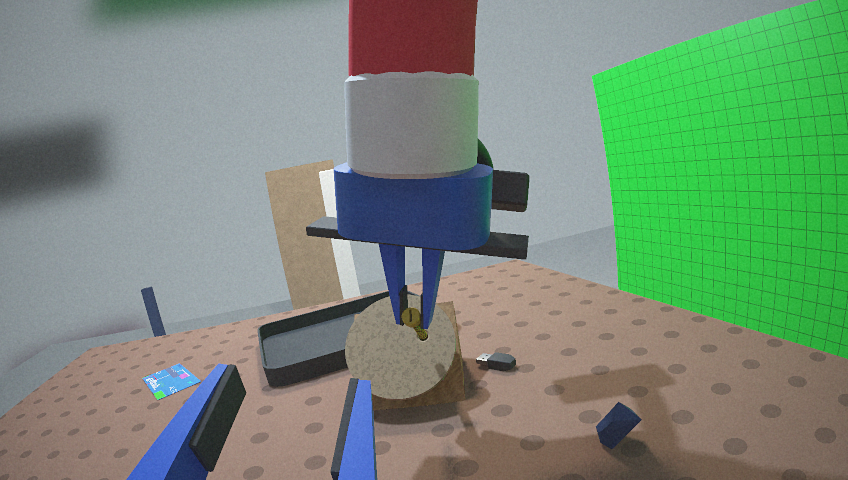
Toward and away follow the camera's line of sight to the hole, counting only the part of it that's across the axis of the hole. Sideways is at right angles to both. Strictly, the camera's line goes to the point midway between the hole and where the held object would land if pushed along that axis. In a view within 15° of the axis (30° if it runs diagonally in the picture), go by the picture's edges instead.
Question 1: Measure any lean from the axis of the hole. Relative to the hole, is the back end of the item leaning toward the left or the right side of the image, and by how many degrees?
Toward the left side, 3 degrees

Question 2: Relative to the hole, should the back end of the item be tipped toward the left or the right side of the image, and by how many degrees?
Toward the right side, 3 degrees

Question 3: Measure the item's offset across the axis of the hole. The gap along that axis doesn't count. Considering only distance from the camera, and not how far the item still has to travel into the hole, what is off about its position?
It is too close to the camera

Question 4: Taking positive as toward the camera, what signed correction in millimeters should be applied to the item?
-4 mm

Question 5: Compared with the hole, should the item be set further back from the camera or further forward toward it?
Further back

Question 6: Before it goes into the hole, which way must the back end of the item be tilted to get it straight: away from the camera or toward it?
The back end must be tilted 5° away from the camera.
